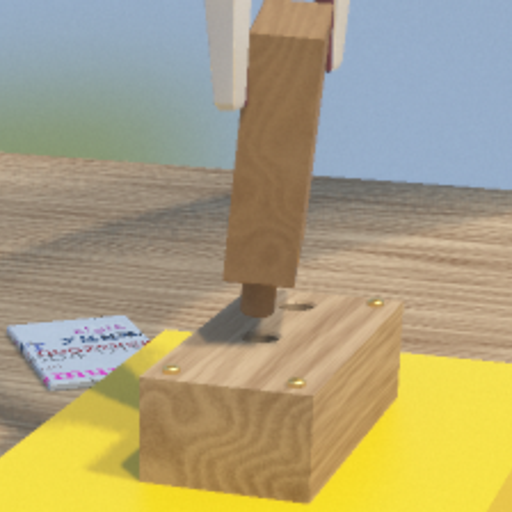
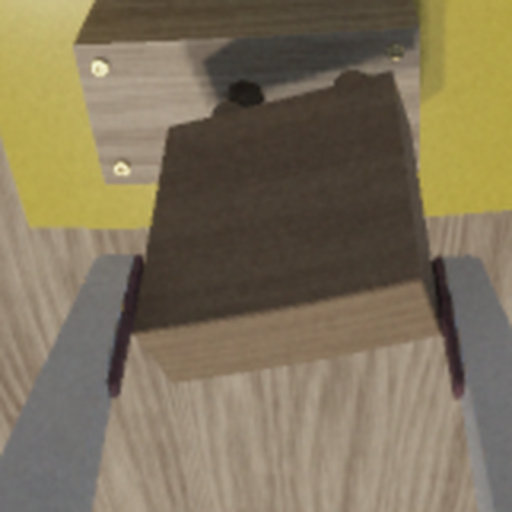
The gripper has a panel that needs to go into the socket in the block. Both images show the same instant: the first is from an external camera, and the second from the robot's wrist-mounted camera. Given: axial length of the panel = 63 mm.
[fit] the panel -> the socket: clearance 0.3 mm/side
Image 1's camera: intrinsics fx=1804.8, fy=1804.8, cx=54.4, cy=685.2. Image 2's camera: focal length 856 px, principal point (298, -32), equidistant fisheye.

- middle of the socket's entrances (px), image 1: (279, 320)
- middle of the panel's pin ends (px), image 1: (260, 295)
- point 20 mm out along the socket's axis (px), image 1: (281, 236)
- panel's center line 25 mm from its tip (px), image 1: (273, 189)
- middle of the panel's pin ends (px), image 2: (289, 99)
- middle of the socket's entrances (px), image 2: (306, 95)
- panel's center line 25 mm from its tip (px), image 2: (288, 179)
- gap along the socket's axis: 6.5 mm
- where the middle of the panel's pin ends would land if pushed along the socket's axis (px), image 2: (290, 82)
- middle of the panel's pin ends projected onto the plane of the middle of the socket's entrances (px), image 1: (260, 322)
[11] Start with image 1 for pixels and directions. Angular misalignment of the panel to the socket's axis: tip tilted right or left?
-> left
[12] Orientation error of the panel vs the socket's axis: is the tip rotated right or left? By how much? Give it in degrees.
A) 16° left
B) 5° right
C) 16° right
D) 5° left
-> D
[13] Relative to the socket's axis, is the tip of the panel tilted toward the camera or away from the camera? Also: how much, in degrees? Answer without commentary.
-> 1° away
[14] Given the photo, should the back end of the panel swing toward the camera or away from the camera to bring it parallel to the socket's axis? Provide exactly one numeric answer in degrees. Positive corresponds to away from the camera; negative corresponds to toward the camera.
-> 1
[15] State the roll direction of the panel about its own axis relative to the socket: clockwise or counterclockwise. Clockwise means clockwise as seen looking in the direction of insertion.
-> counterclockwise
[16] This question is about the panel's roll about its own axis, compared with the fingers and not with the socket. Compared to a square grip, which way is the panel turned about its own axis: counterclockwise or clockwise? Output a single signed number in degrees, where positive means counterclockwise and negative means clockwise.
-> 18
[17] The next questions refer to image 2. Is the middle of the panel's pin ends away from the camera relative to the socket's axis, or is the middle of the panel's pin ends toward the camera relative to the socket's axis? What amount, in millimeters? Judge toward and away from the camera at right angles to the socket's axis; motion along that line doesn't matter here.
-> 3.3 mm toward
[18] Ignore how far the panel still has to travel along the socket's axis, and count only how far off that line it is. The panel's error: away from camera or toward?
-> Toward the camera.
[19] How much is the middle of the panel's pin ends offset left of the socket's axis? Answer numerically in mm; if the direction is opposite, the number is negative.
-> 3.6
